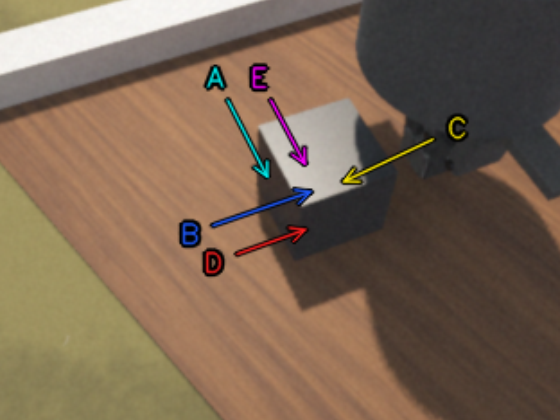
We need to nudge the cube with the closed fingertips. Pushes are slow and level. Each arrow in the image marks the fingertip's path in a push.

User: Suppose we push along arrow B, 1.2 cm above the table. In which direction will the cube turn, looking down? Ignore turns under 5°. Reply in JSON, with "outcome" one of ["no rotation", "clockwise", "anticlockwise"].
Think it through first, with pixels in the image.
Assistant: The push goes from [212, 225] to [310, 192].
In the image, it goes mostly right.
The center of mass is at [321, 178]. Projected to the push's height, it's at [320, 189].
The push's line passes through the center of mass.
Pushing right, through the center of mass, slides it with almost no turn.
Answer: {"outcome": "no rotation"}
